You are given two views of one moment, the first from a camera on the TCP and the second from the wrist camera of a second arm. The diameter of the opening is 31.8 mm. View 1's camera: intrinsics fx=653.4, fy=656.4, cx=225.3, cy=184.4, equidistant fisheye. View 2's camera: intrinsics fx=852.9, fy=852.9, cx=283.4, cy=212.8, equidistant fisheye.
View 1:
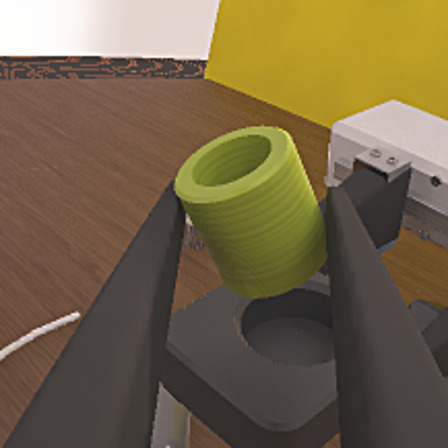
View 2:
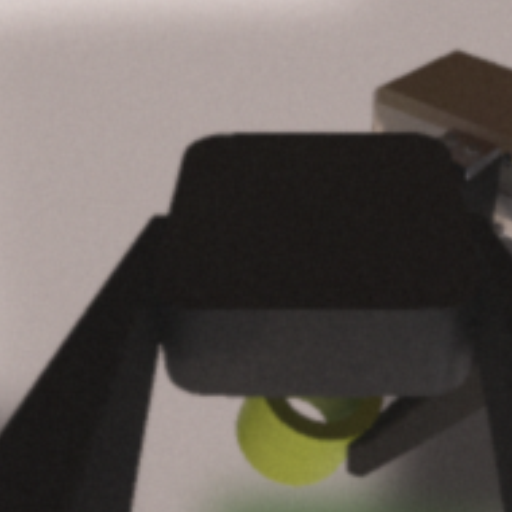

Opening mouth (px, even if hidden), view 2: [320, 316]

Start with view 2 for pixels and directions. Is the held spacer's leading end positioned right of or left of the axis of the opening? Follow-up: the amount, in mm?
Right, 0.6 mm

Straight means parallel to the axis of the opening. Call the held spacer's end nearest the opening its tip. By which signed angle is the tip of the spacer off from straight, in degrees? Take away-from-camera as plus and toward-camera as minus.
-17°
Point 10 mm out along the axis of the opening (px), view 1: [300, 291]
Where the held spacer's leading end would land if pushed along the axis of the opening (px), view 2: [323, 277]
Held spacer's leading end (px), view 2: [323, 381]
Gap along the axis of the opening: 28.4 mm
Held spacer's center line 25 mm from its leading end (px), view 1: [237, 172]
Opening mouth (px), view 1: [297, 319]
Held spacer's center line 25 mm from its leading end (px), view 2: [295, 427]
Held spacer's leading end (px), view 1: [275, 256]
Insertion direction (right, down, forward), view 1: [-0.01, 0.86, 0.52]
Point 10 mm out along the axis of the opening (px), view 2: [320, 356]
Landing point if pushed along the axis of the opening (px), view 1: [270, 340]
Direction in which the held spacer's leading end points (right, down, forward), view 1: [0.38, 0.79, 0.48]

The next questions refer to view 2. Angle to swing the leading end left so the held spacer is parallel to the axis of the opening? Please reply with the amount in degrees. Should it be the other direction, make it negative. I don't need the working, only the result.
15

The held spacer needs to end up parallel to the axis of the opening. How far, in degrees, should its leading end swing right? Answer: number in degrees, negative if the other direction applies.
-15

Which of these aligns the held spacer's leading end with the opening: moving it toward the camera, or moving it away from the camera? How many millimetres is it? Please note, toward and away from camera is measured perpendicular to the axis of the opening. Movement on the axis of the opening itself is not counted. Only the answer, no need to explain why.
Toward, 11.6 mm

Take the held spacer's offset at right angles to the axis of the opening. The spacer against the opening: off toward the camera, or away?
away

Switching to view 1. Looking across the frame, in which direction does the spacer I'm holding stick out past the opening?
To the left.

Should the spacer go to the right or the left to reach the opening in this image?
The right

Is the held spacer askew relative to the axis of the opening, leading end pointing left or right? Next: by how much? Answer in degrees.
Right, 22 degrees

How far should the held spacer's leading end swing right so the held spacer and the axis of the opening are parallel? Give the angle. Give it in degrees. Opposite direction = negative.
-22
